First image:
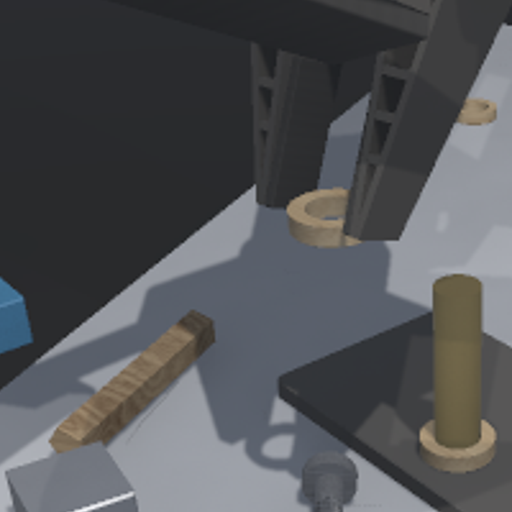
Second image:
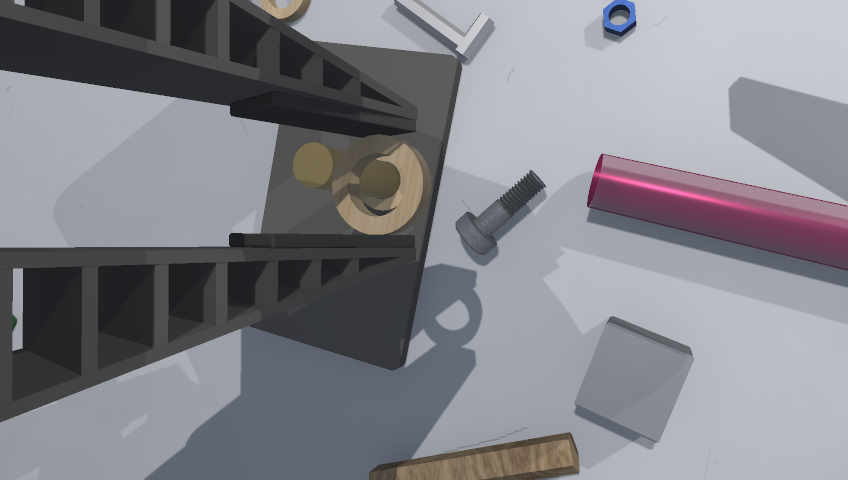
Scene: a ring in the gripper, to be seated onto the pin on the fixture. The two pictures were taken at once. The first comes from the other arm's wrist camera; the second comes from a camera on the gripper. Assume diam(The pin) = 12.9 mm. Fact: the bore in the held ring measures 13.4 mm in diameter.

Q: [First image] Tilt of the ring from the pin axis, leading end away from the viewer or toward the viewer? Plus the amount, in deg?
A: 0.2° toward
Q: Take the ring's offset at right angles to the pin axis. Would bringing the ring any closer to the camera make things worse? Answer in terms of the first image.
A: Yes
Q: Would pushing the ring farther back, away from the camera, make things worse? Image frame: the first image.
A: No
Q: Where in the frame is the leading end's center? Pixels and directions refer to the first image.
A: (334, 228)
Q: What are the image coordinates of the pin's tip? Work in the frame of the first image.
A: (457, 285)
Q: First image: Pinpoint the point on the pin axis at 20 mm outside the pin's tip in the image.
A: (457, 214)
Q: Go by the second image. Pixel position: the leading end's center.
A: (386, 186)
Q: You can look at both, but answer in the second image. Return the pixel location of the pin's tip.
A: (312, 165)
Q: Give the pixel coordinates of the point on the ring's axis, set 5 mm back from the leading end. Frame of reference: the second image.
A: (376, 184)
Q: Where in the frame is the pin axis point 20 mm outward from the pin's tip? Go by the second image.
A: (270, 156)
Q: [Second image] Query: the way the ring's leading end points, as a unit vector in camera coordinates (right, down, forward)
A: [0.36, -0.01, 0.93]
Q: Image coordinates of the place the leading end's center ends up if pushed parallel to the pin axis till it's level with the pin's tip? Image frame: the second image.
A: (429, 194)
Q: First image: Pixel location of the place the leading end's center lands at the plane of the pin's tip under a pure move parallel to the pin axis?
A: (340, 329)
